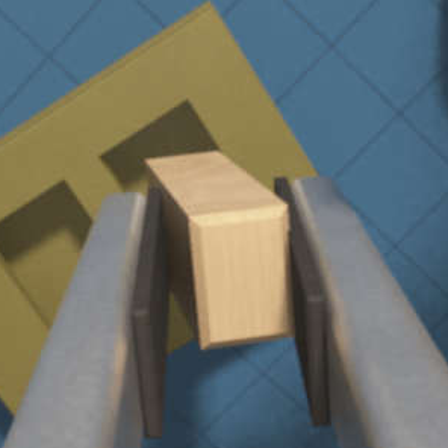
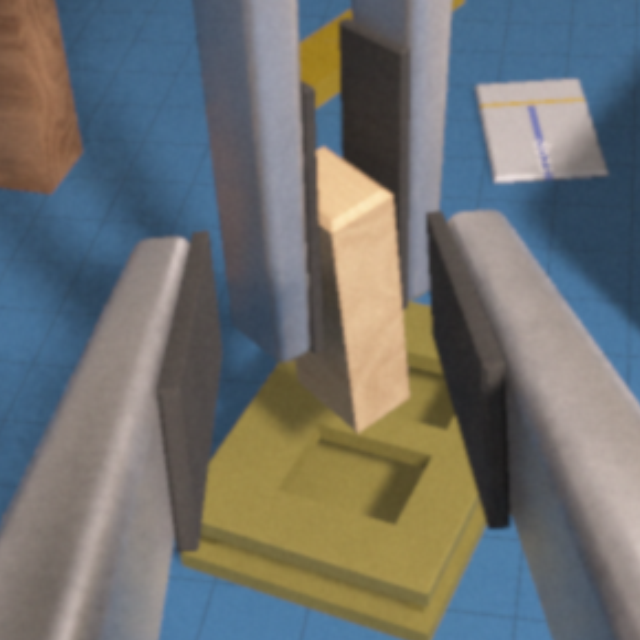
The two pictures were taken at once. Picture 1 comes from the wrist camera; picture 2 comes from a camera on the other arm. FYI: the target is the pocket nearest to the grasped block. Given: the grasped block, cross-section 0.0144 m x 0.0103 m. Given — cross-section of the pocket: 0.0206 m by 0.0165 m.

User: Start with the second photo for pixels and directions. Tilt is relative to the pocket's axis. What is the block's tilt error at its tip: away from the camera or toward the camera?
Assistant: The tip is off by 7° away from the camera.
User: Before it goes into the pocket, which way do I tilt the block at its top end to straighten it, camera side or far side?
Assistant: Far side
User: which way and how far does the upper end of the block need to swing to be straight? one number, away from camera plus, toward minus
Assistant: +7°
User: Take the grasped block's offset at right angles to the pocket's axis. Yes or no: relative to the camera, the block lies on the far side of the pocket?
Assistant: No
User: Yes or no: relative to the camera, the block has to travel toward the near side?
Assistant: No
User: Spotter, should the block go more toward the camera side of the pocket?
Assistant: No
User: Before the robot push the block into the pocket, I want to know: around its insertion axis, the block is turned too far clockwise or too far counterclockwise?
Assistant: Too far clockwise
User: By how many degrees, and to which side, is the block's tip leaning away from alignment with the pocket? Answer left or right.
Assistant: 3 degrees, right
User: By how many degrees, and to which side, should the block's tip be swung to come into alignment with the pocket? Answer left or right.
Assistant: 3 degrees, left
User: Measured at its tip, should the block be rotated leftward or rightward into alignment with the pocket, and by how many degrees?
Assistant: Leftward, 3°
